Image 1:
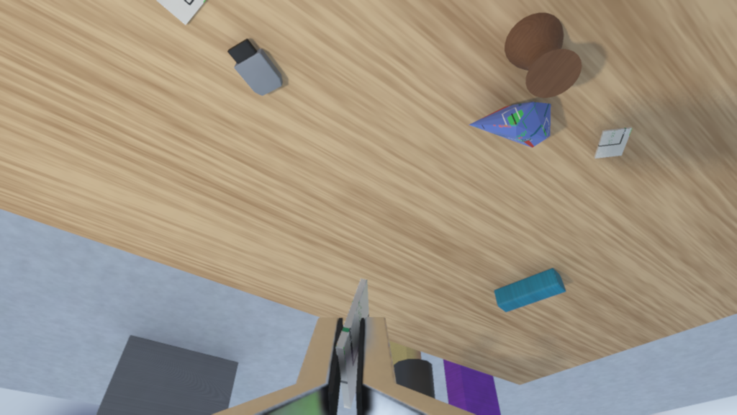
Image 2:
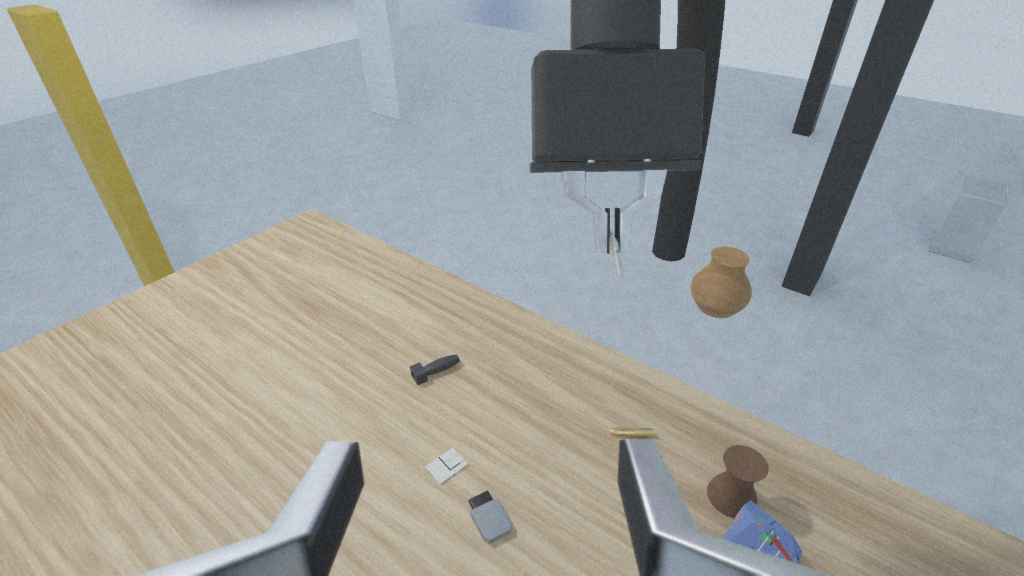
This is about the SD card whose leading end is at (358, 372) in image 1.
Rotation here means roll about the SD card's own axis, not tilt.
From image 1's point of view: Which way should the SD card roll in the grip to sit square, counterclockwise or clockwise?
counterclockwise
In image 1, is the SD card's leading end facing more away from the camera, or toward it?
away
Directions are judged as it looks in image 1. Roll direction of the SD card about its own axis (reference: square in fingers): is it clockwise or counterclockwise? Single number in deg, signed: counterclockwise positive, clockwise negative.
-14
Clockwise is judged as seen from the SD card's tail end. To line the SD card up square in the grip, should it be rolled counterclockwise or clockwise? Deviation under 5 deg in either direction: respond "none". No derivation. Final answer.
counterclockwise
